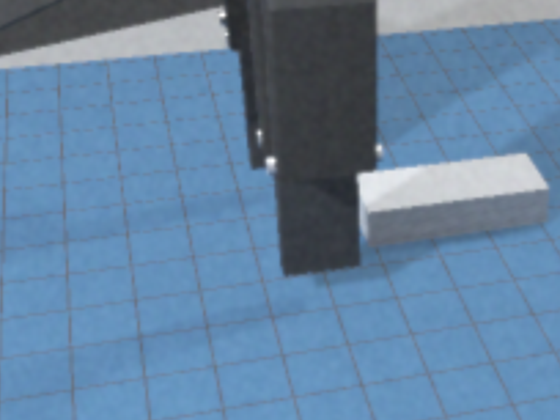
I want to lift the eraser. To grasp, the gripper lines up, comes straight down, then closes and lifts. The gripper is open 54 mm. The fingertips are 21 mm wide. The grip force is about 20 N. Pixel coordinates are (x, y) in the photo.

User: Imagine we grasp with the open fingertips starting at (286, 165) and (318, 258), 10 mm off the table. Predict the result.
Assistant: The fingers miss it, and close on air.
